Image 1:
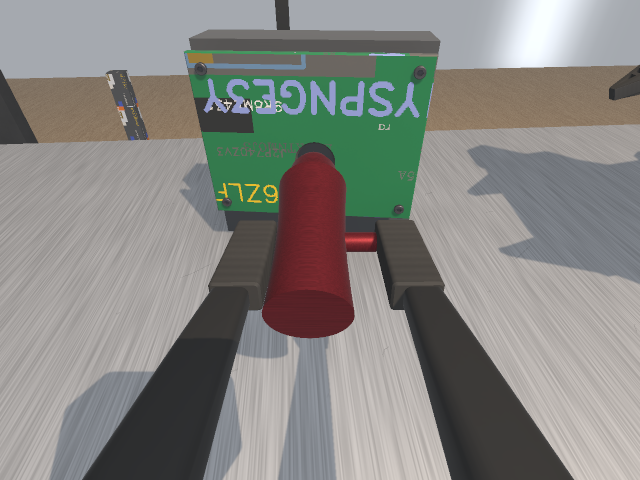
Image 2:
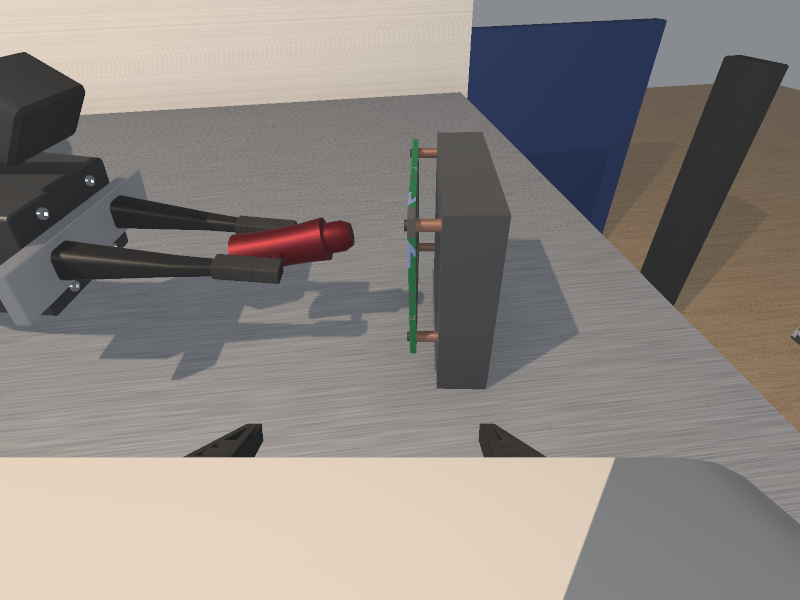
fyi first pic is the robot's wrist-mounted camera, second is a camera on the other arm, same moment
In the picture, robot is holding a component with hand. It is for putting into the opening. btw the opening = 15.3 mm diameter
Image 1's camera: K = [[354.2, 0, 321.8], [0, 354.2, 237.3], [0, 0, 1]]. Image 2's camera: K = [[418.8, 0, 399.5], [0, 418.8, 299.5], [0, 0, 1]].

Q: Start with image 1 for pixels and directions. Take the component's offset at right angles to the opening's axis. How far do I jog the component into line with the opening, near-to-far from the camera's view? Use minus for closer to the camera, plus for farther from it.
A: +12.4 mm
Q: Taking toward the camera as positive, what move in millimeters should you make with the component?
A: -12.4 mm
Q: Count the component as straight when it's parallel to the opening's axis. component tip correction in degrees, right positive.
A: 6
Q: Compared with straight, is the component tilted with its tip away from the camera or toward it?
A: It's tilted with its tip toward the camera.
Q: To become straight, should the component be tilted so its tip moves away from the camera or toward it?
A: It should be tilted so its tip moves away from the camera.
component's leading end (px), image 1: [313, 165]
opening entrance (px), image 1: [315, 161]
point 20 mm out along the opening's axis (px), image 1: [309, 184]
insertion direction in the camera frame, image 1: [0.08, -0.61, 0.79]
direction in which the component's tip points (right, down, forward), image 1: [0.00, -0.73, 0.68]
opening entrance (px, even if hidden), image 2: [411, 252]
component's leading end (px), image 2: [351, 234]
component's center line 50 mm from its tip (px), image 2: [253, 252]
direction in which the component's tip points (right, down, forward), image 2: [0.98, -0.17, -0.10]
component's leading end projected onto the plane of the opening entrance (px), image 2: [411, 233]
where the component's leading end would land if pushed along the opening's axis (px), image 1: [320, 133]
